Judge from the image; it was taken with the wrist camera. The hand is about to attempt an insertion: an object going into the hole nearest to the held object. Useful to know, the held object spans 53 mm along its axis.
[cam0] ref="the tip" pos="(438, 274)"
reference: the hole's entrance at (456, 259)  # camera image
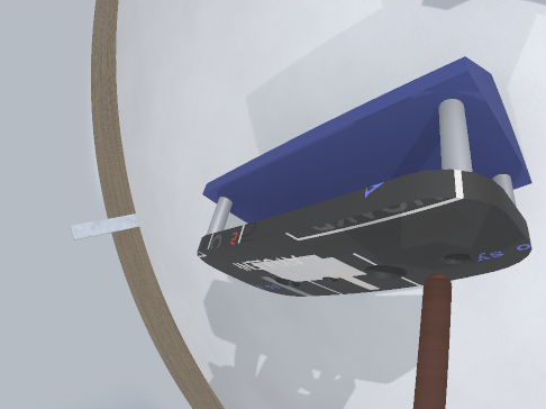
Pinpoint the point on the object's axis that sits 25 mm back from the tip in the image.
(430, 392)
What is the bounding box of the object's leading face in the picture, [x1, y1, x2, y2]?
[432, 272, 444, 275]
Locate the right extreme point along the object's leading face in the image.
(444, 274)
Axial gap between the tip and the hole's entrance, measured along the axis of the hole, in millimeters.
3 mm
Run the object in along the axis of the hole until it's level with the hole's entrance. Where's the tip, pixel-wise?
(438, 260)
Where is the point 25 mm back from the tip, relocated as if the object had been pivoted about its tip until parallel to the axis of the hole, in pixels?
(440, 392)
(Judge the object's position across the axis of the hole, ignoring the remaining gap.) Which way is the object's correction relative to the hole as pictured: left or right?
Right
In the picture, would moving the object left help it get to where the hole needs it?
No
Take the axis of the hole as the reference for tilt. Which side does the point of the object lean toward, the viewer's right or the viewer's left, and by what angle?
The viewer's right, 4°
